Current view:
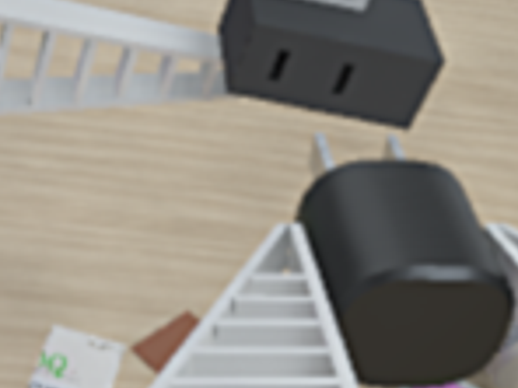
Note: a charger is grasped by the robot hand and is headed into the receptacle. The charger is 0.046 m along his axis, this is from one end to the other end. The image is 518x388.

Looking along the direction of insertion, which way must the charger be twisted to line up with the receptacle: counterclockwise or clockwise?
clockwise
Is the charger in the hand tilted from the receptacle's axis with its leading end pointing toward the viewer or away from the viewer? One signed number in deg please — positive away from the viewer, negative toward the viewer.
3
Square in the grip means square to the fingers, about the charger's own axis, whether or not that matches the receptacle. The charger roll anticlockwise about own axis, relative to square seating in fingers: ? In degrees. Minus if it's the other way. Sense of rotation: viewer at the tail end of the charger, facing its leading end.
-6
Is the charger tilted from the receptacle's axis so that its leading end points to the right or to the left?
left
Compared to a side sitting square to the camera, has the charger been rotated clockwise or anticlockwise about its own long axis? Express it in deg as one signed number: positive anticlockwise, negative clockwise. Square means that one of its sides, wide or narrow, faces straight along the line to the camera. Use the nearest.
-28
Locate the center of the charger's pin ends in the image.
(351, 148)
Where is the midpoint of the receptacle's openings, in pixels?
(311, 72)
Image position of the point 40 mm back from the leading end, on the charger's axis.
(410, 307)
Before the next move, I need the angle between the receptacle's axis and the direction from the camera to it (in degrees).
37 degrees
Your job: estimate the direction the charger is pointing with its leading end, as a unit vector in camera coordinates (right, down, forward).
[-0.09, -0.63, 0.78]
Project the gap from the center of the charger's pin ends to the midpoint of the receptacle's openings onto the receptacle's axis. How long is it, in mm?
21.9 mm
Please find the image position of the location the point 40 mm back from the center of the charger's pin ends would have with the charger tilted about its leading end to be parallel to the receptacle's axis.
(395, 321)
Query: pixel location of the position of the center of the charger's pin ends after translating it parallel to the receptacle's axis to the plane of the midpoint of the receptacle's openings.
(332, 73)
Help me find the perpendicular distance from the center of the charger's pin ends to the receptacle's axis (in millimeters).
4.0 mm
